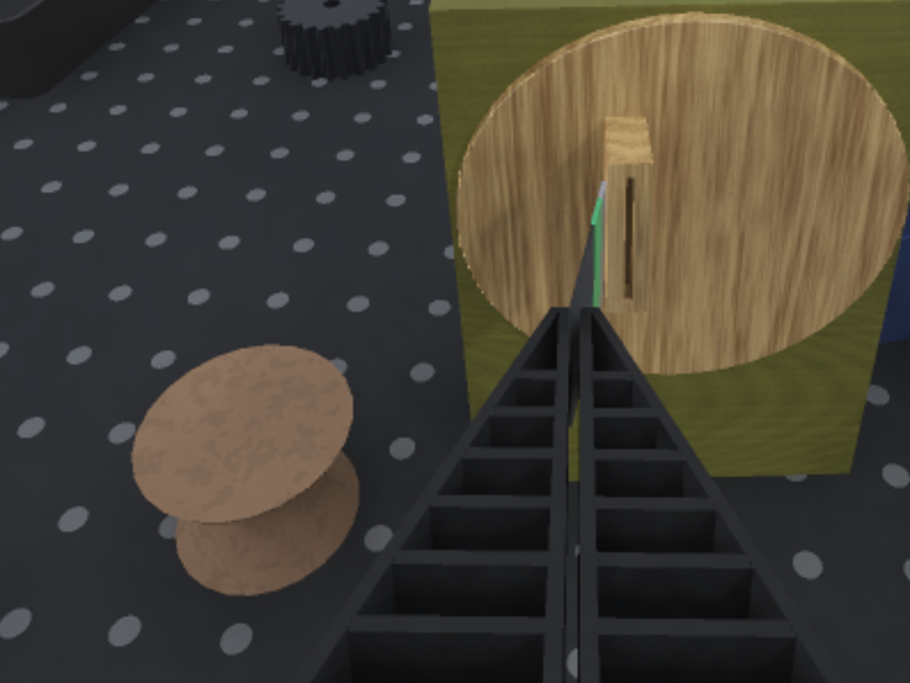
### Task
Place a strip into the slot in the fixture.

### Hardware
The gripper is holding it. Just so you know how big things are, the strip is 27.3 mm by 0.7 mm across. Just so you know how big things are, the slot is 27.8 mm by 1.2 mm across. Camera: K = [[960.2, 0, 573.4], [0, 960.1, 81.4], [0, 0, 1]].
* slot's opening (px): [628, 242]
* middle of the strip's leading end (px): [603, 241]
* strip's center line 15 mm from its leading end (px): [585, 309]
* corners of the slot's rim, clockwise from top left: [626, 178], [634, 178], [630, 300], [624, 300]
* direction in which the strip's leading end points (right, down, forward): [0.20, -0.58, 0.79]
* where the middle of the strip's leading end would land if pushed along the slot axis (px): [601, 224]

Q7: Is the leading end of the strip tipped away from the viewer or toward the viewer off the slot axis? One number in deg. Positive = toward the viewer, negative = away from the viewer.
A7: 3

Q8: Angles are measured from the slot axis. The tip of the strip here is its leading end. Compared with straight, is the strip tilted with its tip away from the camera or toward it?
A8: It's tilted with its tip toward the camera.

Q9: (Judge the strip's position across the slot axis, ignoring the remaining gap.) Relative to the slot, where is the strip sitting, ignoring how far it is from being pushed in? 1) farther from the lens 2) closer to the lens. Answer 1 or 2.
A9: 2

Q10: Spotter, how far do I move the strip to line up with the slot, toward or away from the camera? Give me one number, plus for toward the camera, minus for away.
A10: -4.4 mm

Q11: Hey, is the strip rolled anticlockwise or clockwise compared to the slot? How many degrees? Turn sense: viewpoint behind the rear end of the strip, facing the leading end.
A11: 1° clockwise

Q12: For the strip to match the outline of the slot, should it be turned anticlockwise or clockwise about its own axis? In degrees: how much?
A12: 1° anticlockwise

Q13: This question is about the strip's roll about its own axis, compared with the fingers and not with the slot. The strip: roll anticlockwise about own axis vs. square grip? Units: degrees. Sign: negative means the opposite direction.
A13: 0

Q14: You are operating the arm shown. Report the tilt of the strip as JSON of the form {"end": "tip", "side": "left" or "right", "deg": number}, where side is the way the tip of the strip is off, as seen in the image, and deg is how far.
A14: {"end": "tip", "side": "right", "deg": 13}

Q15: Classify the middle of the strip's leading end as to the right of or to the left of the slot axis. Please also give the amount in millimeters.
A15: 4.4 mm left

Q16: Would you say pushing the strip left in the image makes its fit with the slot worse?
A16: Yes
